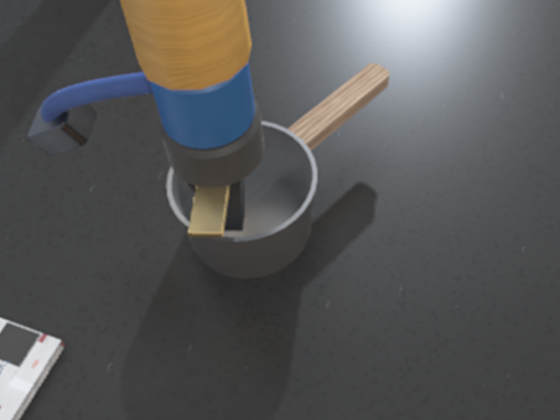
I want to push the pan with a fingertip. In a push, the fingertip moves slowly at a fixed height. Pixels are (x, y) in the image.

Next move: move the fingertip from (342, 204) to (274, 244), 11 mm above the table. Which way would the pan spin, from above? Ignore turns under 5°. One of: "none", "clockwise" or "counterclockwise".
clockwise
